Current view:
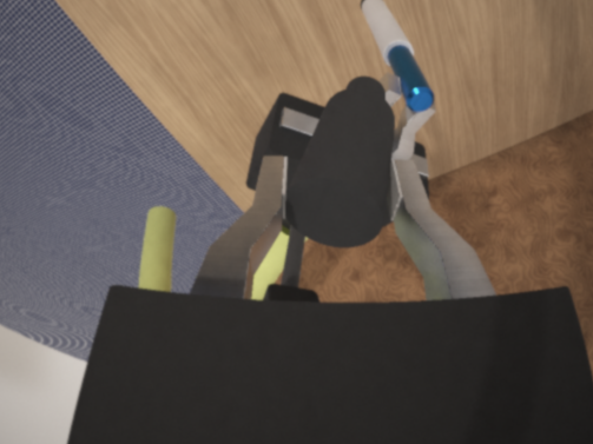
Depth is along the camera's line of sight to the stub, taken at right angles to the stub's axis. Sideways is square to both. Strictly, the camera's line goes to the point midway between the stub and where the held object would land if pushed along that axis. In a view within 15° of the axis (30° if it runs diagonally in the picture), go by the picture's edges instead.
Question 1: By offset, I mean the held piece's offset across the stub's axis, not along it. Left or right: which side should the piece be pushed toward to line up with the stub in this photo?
right
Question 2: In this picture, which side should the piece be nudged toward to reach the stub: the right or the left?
It should be nudged toward the right.
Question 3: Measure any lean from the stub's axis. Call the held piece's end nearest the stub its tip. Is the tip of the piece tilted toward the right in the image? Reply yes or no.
yes
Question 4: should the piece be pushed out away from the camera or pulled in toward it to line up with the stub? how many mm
pushed out away from the camera, 19.5 mm
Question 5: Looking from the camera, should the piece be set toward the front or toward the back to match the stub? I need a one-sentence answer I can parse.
It should be set toward the back.
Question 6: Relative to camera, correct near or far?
Far
